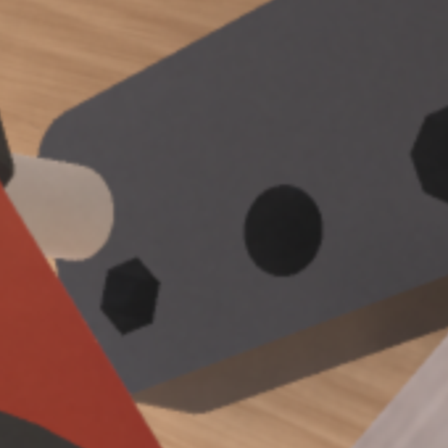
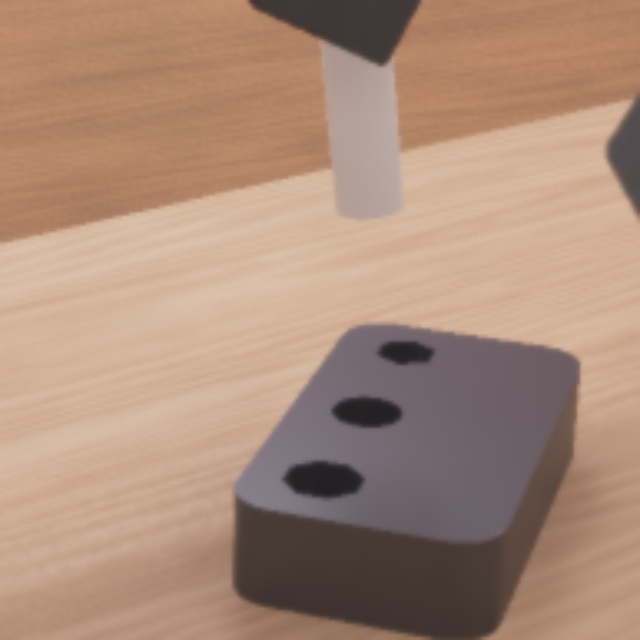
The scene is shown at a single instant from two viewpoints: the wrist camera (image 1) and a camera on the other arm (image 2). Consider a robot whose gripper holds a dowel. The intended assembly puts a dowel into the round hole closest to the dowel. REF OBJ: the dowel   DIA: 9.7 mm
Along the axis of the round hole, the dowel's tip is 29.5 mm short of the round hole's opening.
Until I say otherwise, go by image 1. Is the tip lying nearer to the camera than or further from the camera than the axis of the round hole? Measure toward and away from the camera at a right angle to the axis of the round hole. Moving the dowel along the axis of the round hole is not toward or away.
Further
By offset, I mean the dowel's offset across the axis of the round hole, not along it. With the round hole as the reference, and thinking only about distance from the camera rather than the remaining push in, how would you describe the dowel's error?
Further from the camera than the target
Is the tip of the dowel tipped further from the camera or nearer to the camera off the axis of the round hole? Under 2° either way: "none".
Further
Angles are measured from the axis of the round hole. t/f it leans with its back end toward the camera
true
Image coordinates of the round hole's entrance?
(282,230)
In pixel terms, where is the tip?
(74,212)
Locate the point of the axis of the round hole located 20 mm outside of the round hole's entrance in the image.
(165,194)
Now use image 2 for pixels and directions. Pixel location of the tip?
(370,207)
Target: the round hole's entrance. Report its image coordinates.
(367,412)
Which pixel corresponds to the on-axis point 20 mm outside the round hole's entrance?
(373,283)
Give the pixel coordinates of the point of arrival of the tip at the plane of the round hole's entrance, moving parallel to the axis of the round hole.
(361,396)
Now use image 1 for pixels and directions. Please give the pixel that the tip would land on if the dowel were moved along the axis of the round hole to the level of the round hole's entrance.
(253,263)
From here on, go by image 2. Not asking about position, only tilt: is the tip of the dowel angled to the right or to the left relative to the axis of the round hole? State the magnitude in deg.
Right, 7°
